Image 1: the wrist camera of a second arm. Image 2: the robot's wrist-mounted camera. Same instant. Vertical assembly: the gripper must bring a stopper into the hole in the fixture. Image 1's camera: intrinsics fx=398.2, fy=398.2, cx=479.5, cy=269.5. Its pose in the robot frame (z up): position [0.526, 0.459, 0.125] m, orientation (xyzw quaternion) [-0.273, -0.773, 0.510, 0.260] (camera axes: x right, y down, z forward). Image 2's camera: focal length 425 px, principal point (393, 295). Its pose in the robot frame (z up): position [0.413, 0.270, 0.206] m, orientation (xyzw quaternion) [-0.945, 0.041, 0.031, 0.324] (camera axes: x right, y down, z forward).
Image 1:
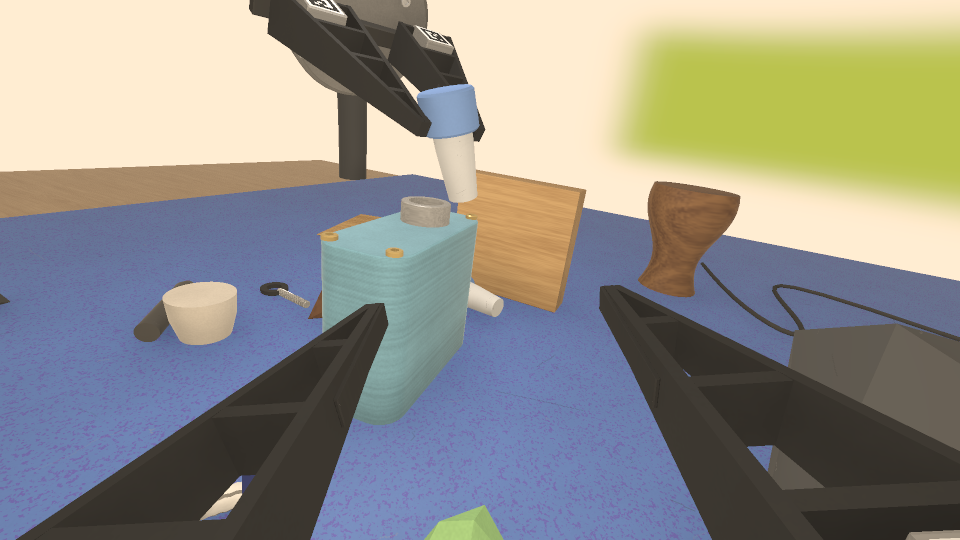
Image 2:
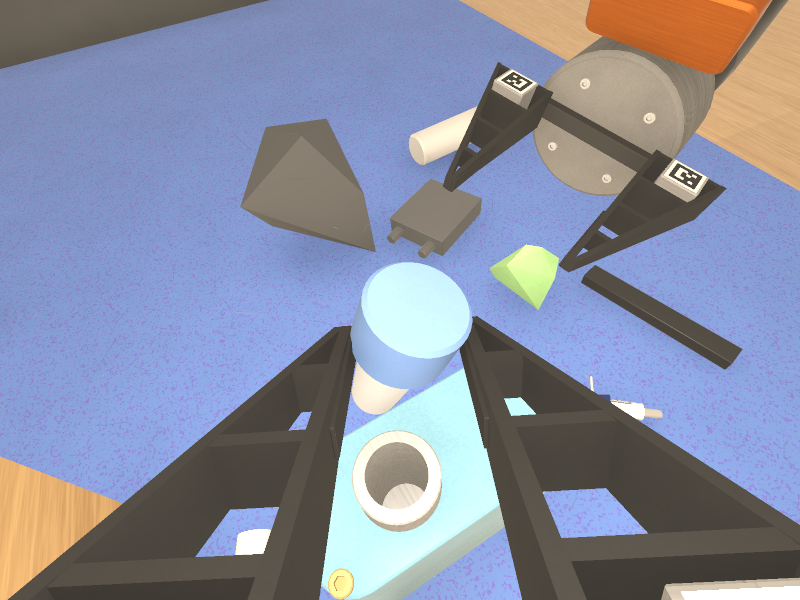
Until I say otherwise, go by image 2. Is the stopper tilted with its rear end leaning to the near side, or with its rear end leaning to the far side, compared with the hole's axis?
near side
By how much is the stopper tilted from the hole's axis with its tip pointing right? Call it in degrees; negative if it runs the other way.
-17
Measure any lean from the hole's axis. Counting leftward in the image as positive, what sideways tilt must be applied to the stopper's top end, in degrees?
17°
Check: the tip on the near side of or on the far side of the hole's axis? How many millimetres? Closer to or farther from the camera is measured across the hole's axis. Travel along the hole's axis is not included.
far side, 21.8 mm
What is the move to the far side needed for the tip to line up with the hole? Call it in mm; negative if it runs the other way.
-21.8
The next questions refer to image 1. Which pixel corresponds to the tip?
(463, 197)
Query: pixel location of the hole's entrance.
(426, 201)
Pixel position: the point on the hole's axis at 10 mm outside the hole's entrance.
(428, 180)
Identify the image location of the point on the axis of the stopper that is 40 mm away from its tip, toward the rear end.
(447, 105)
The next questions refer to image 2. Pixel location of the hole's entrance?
(396, 474)
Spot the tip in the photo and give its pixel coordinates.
(374, 392)
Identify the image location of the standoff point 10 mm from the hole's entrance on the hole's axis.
(393, 463)
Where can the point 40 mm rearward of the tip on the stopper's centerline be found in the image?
(411, 319)
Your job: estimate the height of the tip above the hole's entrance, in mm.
6.5 mm
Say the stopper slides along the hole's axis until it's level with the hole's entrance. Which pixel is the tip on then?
(377, 401)
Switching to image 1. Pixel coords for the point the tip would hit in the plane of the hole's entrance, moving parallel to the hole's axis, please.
(461, 211)
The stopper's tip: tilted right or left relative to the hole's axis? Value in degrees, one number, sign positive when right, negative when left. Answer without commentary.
16
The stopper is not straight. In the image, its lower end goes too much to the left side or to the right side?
right
